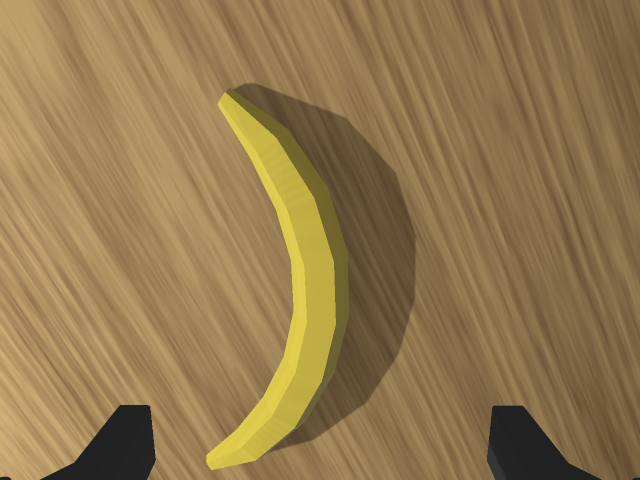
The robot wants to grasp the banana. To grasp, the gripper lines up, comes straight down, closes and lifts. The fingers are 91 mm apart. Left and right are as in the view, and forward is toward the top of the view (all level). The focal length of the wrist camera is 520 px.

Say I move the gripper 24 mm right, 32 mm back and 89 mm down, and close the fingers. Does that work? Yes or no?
No
